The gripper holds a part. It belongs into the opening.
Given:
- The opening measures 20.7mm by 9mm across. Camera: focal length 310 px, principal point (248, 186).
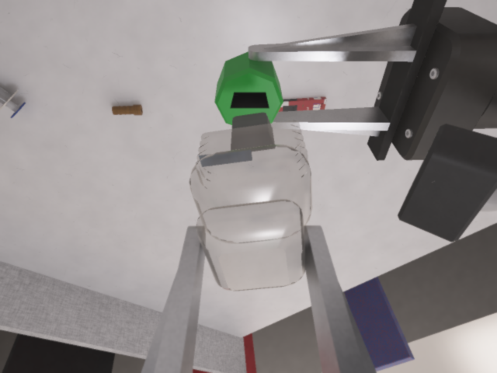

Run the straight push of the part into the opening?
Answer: No. Swing the part's back end 3.6° away from the camera, pivoting on its tip. Roll it 9.0° clockwise, as seen from its back end. Then slide it straight in.

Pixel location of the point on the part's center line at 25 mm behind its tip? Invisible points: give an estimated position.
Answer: (251, 149)

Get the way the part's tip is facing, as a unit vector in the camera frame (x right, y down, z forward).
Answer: [-0.01, -0.64, 0.77]

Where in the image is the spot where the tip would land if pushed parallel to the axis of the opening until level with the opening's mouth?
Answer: (249, 100)
